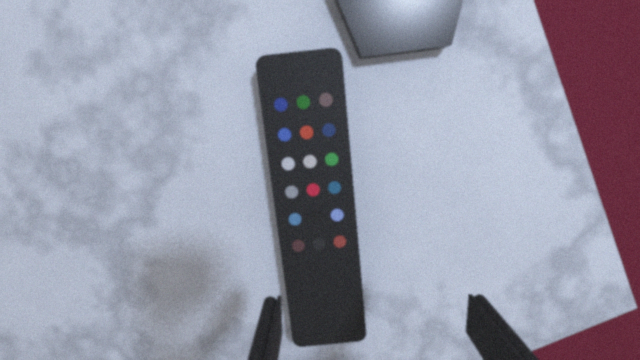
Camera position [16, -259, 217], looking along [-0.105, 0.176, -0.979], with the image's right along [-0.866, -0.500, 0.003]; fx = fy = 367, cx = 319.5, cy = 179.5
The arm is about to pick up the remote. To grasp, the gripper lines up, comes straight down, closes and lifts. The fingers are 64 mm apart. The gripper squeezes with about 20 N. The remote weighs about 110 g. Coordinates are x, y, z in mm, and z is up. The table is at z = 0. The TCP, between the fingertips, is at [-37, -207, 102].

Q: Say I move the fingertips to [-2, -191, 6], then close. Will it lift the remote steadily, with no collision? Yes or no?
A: No

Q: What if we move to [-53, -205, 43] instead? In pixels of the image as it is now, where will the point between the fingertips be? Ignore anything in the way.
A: [382, 265]

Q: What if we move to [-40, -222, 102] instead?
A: [406, 283]
